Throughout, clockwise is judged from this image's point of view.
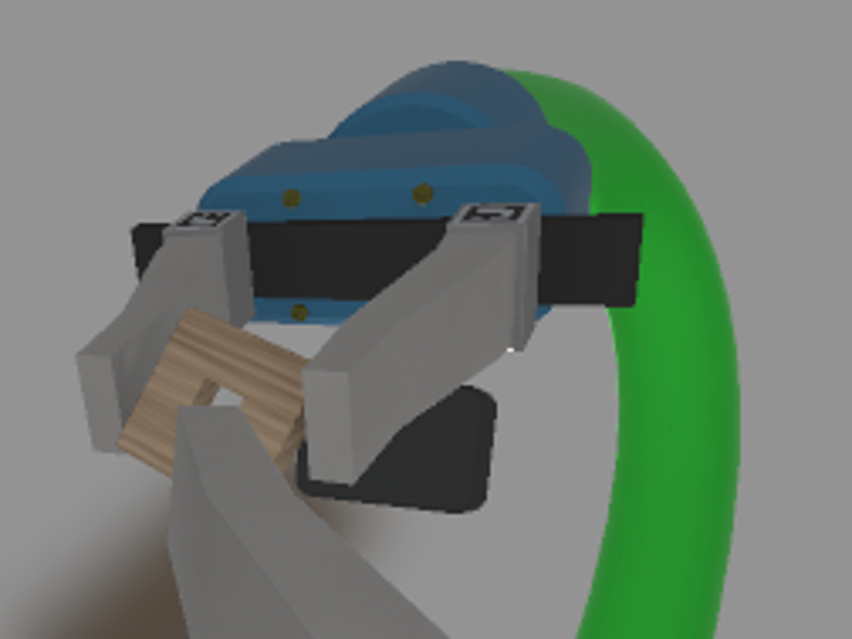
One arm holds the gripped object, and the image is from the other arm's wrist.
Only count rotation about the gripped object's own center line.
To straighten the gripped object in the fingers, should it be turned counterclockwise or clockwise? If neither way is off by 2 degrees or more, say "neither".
counterclockwise
